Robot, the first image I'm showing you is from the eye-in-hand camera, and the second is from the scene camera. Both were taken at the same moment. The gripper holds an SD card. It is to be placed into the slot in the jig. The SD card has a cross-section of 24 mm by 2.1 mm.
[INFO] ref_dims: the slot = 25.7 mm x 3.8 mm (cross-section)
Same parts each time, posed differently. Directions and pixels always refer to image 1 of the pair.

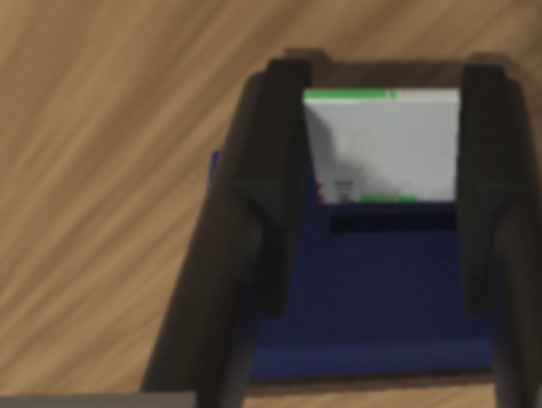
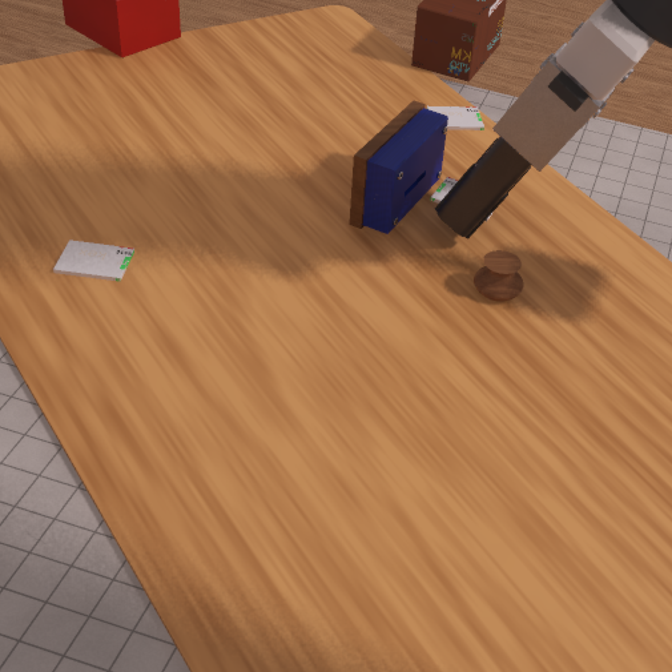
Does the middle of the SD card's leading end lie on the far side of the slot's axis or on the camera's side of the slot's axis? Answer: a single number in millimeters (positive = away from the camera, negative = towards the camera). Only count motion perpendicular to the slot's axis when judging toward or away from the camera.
-0.8
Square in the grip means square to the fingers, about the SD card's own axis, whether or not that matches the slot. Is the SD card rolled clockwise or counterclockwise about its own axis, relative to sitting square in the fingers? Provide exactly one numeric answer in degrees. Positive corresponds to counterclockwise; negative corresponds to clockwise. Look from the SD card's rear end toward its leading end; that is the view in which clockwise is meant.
0
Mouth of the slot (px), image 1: [397, 222]

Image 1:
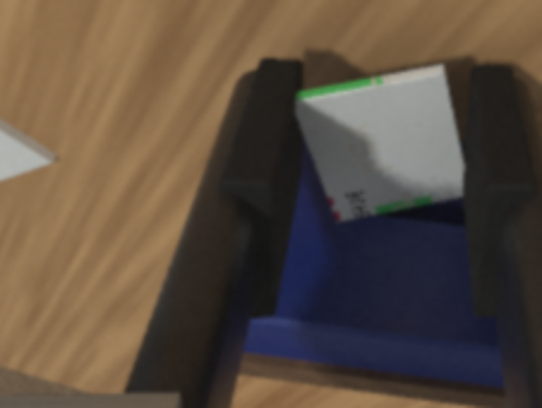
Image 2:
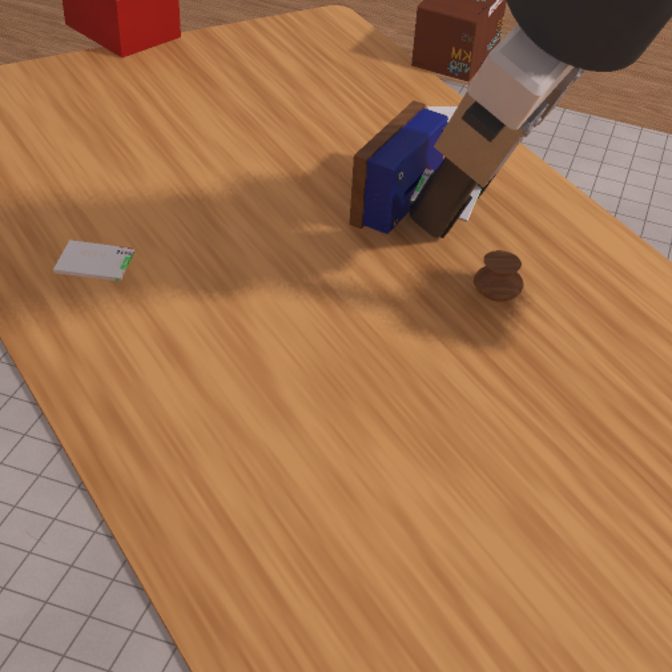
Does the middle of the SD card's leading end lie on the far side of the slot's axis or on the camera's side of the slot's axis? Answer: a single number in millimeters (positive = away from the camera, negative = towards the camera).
+0.2
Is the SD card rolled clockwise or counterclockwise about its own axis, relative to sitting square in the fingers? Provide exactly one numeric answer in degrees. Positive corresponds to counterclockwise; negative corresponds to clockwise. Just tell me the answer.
+5
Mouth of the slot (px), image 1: [404, 209]

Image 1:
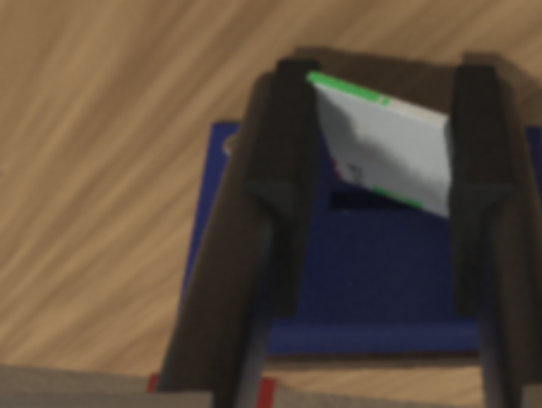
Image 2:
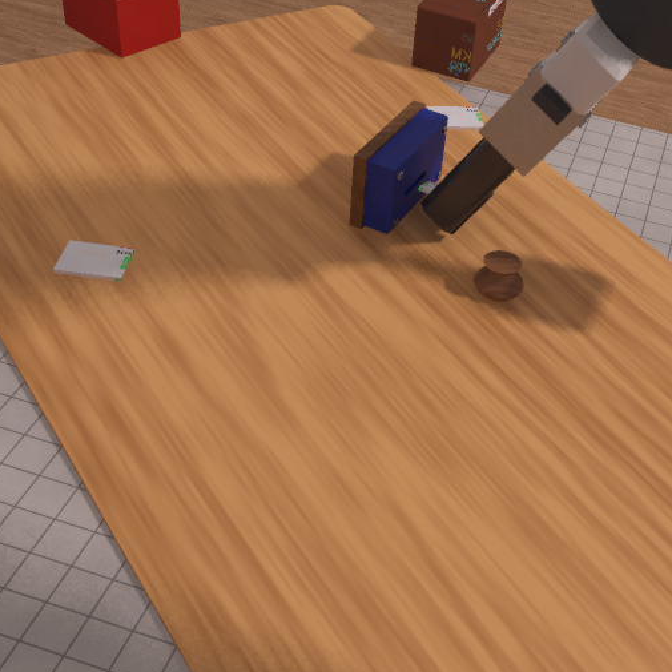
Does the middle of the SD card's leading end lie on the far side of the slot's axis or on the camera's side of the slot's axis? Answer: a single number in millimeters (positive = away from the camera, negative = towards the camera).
-0.7
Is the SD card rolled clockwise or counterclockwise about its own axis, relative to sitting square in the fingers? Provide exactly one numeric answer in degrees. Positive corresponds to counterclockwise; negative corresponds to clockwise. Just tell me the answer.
-25
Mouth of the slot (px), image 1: [399, 200]
